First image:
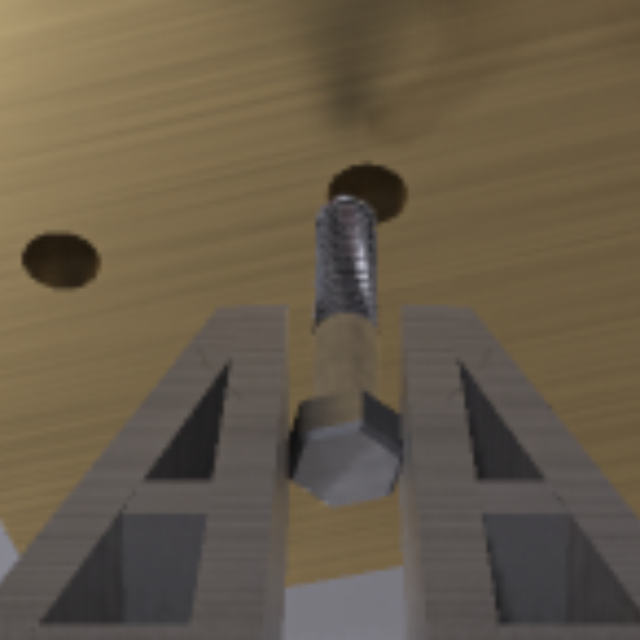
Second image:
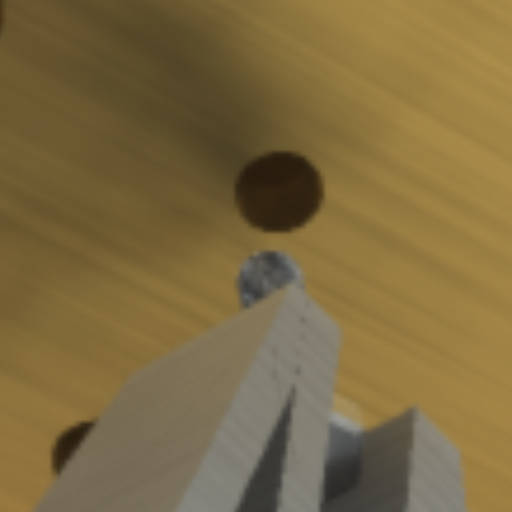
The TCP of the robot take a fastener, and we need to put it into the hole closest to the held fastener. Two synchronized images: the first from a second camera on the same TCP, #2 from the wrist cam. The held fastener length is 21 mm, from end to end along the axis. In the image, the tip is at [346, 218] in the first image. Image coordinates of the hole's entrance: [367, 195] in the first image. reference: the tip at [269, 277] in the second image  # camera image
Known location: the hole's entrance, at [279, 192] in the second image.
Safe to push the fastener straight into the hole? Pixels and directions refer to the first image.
Not yet. Move the fastener 1.4 mm right and 2.8 mm to the far side. Then guide it straight in.
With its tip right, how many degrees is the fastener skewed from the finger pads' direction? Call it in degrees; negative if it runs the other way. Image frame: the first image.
0
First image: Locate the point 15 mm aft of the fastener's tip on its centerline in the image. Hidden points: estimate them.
[346, 386]
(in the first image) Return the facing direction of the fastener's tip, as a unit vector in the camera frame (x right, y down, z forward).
[0.00, -0.51, 0.86]
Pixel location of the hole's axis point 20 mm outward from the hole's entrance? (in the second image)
[321, 348]
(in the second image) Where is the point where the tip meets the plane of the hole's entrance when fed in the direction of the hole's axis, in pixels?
[259, 235]
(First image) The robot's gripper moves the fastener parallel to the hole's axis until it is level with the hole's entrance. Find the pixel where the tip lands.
[347, 163]
